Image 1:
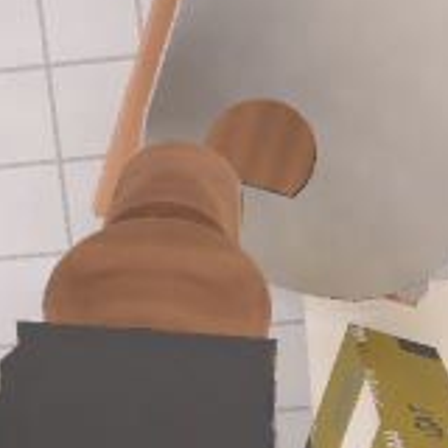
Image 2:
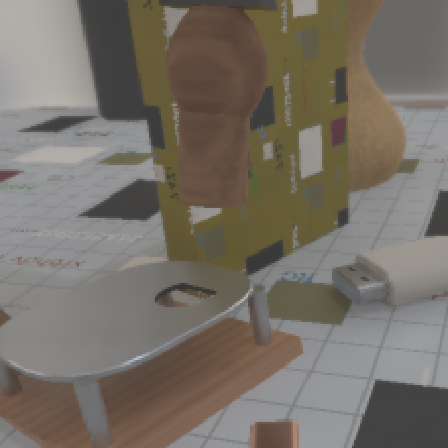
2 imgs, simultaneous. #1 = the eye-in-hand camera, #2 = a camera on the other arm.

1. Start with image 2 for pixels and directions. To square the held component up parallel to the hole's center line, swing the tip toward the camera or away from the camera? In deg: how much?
3° away
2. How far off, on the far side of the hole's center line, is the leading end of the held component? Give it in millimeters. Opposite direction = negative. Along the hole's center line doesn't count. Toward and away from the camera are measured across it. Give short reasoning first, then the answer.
Image 2: tip at x=213, y=201, hole at x=186, y=293
Image 1: tip at x=179, y=198, hole at x=259, y=155
Let g be the gap along the axis, d the offset away from image 2's camera, and s the offset to the right in image 2
s ≈ 10.8 mm
In image 2 it looks 20.4 mm out along the axis: 0.93 g + 0.37 d - 0.01 s = 20.4
In image 1 it looks 0.0 mm out along the axis: 0.24 g + 0.97 d + 0.1 s = 0.0
Solving: g = 25.0 mm, d = -7.3 mm
=> -7.3
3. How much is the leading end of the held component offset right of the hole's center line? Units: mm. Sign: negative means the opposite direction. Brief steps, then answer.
Tip at x=213, y=201, hole at x=186, y=293
Gap along the axis ≈ 25.0 mm
Pushed straight in, it lands at x=229, y=296
Its miss has a component of 42.2 px right
Scale that way ≈ 3.89 px/mm
Offset = 42.2 / 3.89 = 10.8 mm
=> 10.8
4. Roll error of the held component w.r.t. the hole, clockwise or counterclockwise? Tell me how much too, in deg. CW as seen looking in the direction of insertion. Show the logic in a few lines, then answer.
Across its tip, its midline runs from x=186, y=197 to x=241, y=205
Matched to the hole, that would run from x=191, y=196 to x=236, y=206
So it's rolled about 15° counterclockwise
=> 15° counterclockwise
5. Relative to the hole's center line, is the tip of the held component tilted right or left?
Left
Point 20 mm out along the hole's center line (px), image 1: x=276, y=186
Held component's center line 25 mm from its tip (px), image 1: x=161, y=285
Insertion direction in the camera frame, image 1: [0.00, -0.30, 0.95]
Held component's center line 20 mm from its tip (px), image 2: x=215, y=114
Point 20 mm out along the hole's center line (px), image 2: x=171, y=220
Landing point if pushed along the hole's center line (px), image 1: x=170, y=157
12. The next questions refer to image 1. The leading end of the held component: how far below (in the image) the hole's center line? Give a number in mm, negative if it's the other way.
0.3
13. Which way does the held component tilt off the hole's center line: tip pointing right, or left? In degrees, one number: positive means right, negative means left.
7
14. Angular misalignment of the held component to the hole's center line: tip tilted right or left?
Right
